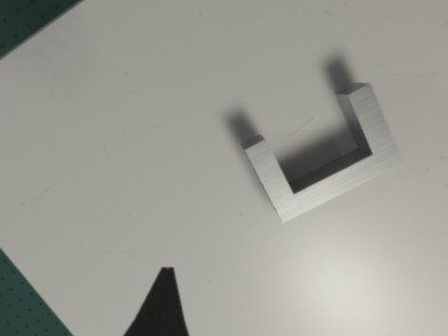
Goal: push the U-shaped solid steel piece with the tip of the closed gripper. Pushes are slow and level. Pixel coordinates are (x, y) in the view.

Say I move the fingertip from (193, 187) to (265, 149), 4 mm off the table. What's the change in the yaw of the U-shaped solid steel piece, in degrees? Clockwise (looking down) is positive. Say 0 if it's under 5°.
10
